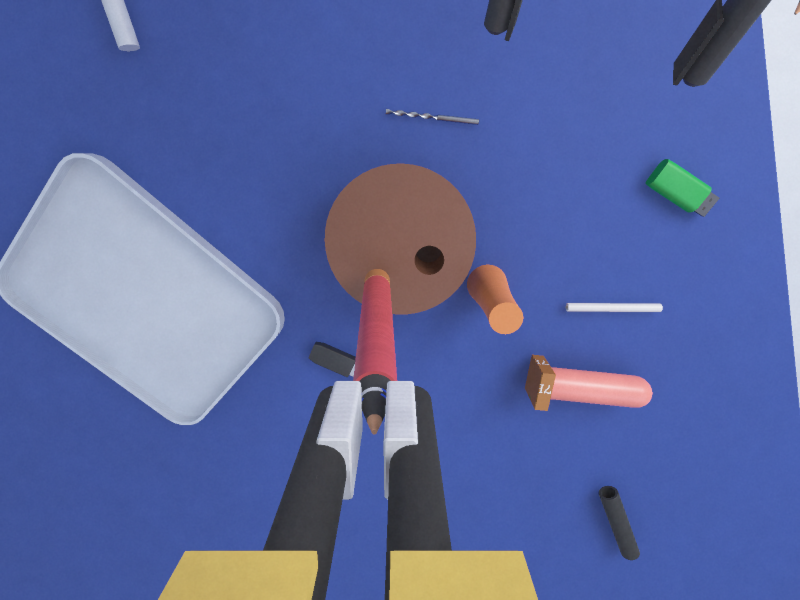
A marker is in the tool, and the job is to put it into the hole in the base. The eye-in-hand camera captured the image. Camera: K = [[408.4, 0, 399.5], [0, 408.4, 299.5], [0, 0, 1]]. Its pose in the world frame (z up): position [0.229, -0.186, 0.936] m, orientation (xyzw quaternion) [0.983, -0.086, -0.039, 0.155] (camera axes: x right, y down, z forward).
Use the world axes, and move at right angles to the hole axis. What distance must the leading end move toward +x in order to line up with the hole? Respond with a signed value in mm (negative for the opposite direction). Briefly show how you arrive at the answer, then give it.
Move to the right ≈ 31.3 mm, along [0.98, -0.18, 0.00]
Move toward the bottom of the picture ≈ -10.3 mm, along [-0.18, -0.98, 0.00]
x: 31.3 × 0.98 + -10.3 × -0.18 = 32.5 mm
Answer: 32.5
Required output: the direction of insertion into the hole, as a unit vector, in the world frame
[0.00, 0.00, -1.00]
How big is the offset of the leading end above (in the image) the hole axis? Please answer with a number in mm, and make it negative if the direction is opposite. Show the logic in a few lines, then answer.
Leading end at (377, 280), hole at (429, 260)
Gap along the axis ≈ 10.2 mm
Pushed straight in, it lands at (378, 276)
Its miss has a component of 16.3 px toward the bottom of the picture
Scale that way ≈ 1.57 px/mm
Offset = 16.3 / 1.57 = 10.4 mm
Answer: -10.4
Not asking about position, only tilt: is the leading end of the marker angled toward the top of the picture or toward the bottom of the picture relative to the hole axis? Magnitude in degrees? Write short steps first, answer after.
Leading end at (377, 280)
50 mm back along its center line: (376, 311)
If it were straight, that would be at (366, 307)
The difference has a component of 3.8 px toward the bottom of the picture
At about 1.94 px/mm, that's 3.8 / 1.94 = 2.0 mm
Its back end leans asin(2.0 / 50) = 2° that way, so its leading end points toward the top of the picture
Answer: up, 2°
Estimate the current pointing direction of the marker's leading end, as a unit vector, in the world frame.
[-0.09, 0.06, -0.99]
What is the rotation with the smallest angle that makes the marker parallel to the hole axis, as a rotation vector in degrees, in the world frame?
[-3, -5, 0]
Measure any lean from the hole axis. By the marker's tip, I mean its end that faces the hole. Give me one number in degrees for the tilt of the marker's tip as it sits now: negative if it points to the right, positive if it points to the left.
+5°
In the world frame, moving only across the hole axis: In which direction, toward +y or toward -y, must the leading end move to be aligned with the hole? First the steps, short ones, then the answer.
Move to the right ≈ 31.3 mm, along [0.98, -0.18, 0.00]
Move toward the bottom of the picture ≈ -10.3 mm, along [-0.18, -0.98, 0.00]
y: 31.3 × -0.18 + -10.3 × -0.98 = 4.5 mm
Answer: +y
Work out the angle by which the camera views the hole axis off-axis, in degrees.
13°
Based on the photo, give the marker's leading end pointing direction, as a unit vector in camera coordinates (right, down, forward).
[-0.05, -0.35, 0.94]
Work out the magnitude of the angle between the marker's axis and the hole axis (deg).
6°
